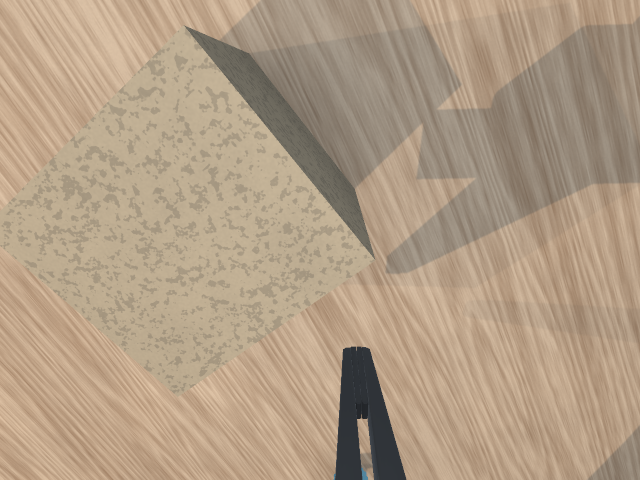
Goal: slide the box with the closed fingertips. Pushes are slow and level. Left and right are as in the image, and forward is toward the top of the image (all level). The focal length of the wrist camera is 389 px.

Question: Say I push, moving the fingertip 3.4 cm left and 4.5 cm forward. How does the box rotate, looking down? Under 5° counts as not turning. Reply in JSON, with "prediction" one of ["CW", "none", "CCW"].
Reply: {"prediction": "none"}

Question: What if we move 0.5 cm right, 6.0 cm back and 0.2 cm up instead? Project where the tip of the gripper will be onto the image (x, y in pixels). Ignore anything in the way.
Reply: (363, 470)
